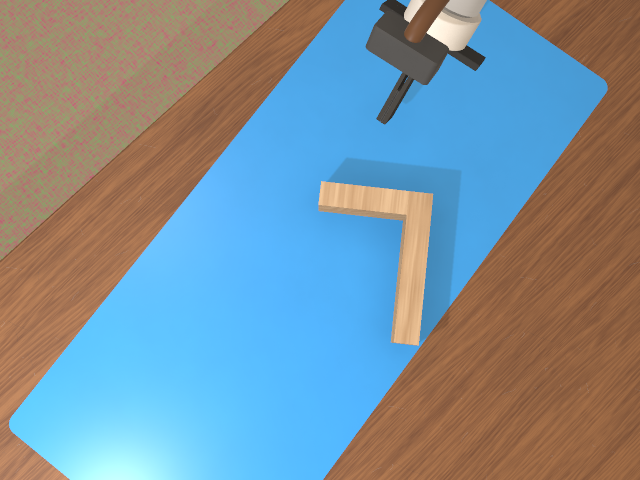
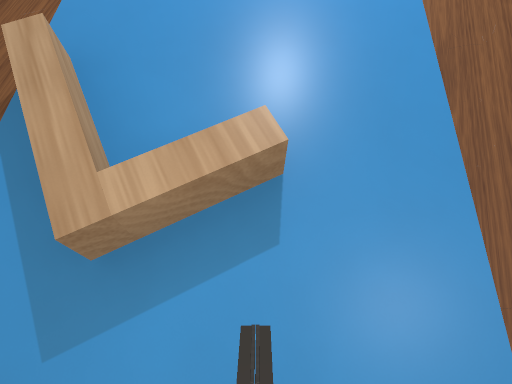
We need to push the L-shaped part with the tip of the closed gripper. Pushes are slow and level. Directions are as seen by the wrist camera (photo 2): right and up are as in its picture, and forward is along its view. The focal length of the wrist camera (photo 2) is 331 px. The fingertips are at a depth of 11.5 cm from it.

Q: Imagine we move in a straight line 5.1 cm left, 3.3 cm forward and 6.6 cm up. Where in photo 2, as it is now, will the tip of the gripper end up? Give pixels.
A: (140, 164)

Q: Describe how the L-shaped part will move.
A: It slides along with almost no turn.
